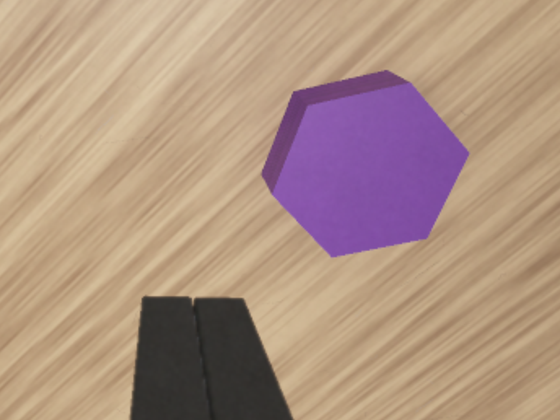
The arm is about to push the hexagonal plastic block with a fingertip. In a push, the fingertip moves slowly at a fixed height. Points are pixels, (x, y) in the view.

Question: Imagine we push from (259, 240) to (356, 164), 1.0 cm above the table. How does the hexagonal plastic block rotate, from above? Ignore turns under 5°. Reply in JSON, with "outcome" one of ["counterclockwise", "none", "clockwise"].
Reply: {"outcome": "none"}
